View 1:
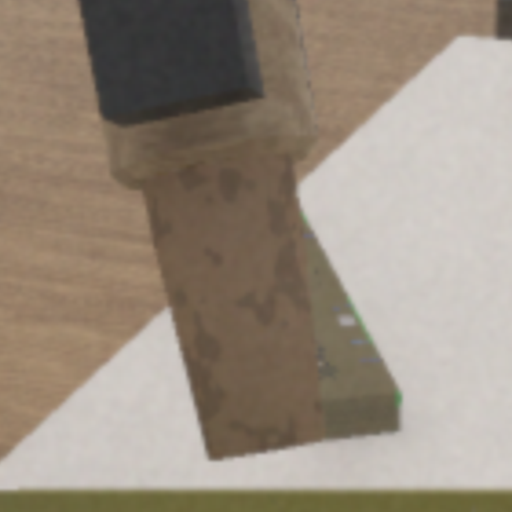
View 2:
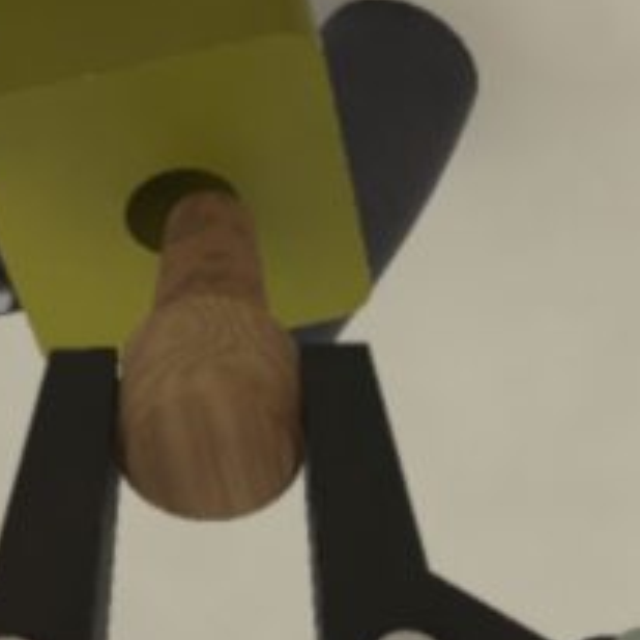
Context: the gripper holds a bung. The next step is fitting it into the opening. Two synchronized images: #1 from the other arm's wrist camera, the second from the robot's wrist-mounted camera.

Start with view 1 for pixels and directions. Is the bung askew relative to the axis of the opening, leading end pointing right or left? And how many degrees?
10 degrees right
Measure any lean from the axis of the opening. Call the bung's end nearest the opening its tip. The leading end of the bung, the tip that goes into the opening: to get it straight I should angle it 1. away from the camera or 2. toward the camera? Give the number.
2
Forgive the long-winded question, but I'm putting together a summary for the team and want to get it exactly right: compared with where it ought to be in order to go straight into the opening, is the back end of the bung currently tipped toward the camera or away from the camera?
Toward
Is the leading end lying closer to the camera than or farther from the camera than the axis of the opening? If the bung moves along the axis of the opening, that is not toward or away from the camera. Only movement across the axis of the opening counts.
Farther
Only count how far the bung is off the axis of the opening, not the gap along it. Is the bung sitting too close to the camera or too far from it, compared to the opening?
Too far
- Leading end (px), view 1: [267, 450]
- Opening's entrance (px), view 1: [264, 489]
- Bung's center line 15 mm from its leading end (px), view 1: [231, 250]
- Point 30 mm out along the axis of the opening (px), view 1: [264, 78]
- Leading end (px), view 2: [210, 228]
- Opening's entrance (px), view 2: [183, 213]
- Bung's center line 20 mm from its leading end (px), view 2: [210, 355]
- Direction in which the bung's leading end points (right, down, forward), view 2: [0.01, -0.44, 0.90]
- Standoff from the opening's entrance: 2.9 mm
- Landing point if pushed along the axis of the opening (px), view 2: [208, 209]
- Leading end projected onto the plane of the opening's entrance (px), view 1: [267, 489]
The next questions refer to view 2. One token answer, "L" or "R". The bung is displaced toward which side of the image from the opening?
R
